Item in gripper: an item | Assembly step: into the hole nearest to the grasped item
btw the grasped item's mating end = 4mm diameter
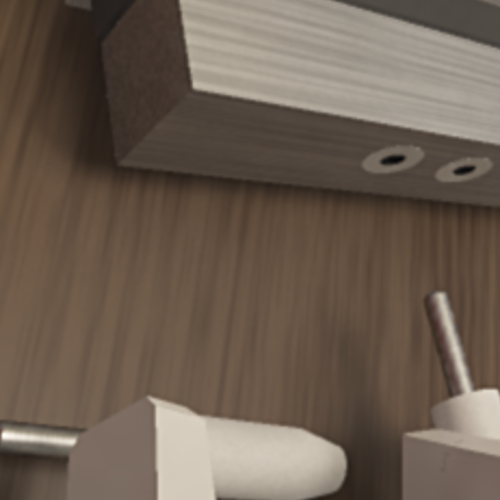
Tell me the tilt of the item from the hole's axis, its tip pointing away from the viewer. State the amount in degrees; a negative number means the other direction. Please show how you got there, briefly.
If it were straight, the item would be seen about 77° from end-on
It's seen about 72° from end-on
Its rear end leans 77 - 72 = 5° toward the viewer, so its tip points away from the viewer
Answer: 5
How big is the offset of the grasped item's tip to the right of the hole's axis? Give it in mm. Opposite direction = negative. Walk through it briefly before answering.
Tip at (433, 294), hole at (393, 159)
Gap along the axis ≈ 23.2 mm
Pushed straight in, it lands at (405, 161)
Its miss has a component of 11.5 px to the right
Scale that way ≈ 6.04 px/mm
Offset = 11.5 / 6.04 = 1.9 mm
Answer: 1.9
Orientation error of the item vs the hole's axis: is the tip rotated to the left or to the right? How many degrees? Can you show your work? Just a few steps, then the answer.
Tip at (433, 294)
20 mm back along its center line: (468, 413)
If it were straight, that would be at (460, 417)
The difference has a component of 8.3 px to the right
At about 6.49 px/mm, that's 8.3 / 6.49 = 1.3 mm
Its rear end leans asin(1.3 / 20) = 4° that way, so its tip points to the left
Answer: left, 4 degrees
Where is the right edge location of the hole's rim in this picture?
(406, 157)
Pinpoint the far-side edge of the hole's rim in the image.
(394, 164)
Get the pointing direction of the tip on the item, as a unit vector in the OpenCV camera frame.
[-0.28, -0.91, 0.31]
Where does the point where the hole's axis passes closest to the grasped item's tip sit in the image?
(421, 294)
